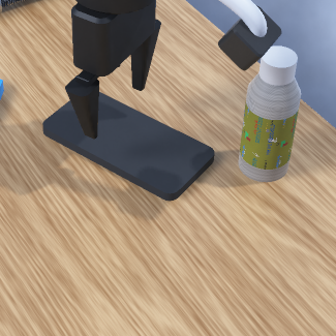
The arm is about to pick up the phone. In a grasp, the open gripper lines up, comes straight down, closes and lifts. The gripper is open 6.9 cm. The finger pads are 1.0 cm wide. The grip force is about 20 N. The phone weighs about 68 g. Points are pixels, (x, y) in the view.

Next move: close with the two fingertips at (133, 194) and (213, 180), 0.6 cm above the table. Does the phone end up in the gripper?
No
